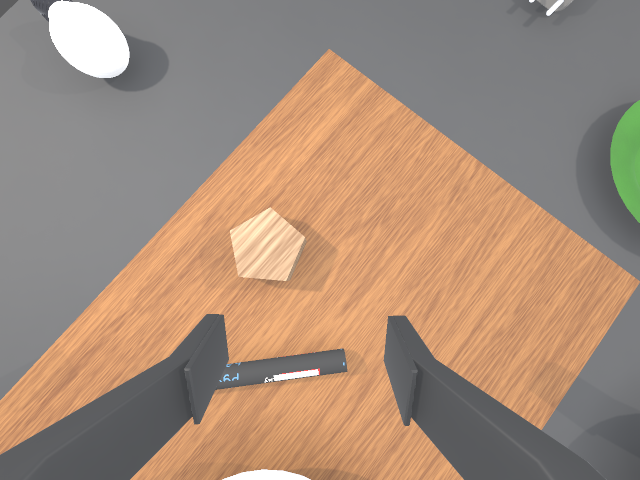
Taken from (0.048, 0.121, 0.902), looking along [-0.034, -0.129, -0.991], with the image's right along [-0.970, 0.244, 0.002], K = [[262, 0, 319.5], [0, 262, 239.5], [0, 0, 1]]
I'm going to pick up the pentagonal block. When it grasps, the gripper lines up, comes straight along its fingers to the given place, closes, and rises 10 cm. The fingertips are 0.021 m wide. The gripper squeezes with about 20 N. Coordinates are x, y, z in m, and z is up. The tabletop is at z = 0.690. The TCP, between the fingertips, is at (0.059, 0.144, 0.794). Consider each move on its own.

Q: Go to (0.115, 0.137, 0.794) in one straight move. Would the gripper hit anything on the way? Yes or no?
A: No

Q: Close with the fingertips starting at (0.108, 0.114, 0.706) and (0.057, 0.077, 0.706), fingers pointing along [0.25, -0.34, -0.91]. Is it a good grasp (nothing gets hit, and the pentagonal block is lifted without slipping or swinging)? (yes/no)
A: yes

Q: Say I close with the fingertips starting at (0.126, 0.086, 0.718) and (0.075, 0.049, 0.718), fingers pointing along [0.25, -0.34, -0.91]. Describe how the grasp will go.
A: It slips out as the fingers close.

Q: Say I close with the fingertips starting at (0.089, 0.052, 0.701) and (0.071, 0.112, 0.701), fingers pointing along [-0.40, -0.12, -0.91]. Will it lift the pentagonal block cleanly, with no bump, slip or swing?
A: No

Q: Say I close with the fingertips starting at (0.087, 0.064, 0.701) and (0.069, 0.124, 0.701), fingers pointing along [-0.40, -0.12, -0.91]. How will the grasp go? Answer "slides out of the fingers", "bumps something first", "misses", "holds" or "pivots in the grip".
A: holds

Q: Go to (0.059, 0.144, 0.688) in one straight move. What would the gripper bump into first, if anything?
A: The table

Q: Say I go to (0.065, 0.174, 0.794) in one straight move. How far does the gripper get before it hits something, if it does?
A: All the way

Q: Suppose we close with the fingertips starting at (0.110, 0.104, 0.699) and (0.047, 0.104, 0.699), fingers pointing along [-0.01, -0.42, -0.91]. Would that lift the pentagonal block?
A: Yes.

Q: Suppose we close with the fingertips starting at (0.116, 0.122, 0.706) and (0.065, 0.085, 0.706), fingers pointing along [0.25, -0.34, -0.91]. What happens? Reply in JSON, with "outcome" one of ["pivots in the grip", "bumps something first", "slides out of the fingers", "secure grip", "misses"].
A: {"outcome": "bumps something first"}

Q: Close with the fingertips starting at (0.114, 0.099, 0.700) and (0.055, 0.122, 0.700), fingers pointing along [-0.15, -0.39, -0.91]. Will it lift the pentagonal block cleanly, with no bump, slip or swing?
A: Yes.
